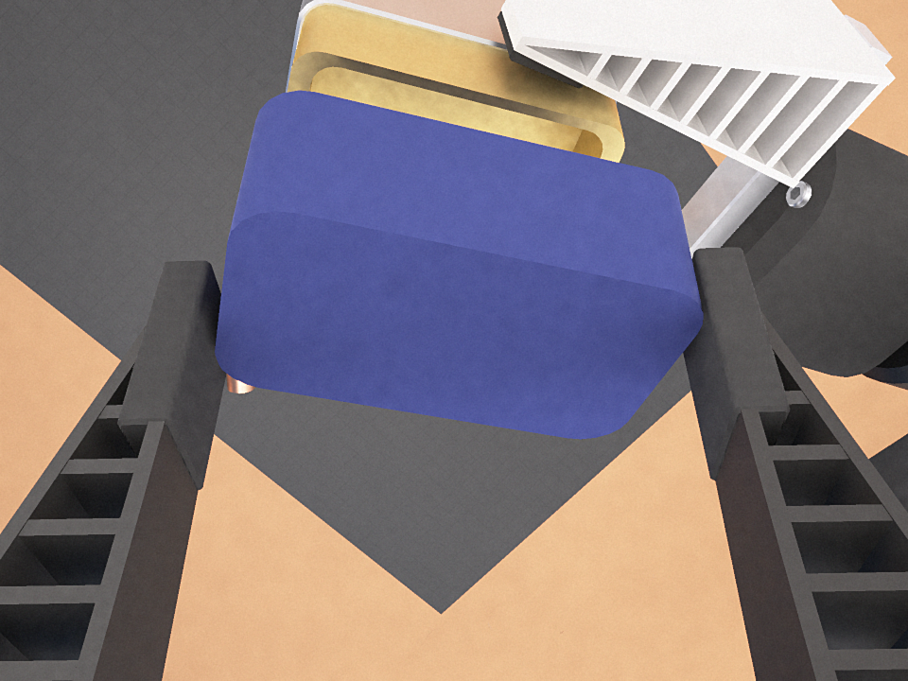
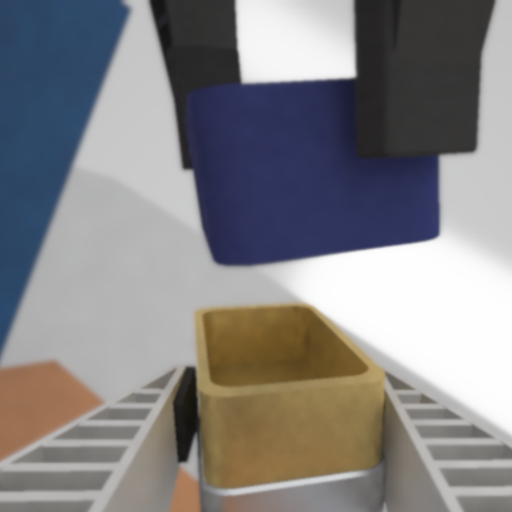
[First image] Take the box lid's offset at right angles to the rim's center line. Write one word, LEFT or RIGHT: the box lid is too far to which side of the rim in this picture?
RIGHT
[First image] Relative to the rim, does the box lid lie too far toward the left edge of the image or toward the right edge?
It lies too far toward the right edge.
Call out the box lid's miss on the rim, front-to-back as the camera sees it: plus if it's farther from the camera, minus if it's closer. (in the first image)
-5.2 mm
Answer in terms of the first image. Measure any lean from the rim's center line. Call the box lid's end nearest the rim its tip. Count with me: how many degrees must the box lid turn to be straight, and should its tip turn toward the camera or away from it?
6 degrees, away from the camera.
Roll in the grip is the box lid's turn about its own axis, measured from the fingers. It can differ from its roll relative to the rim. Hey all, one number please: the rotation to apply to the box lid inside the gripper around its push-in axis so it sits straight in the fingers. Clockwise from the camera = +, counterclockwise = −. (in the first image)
-18°
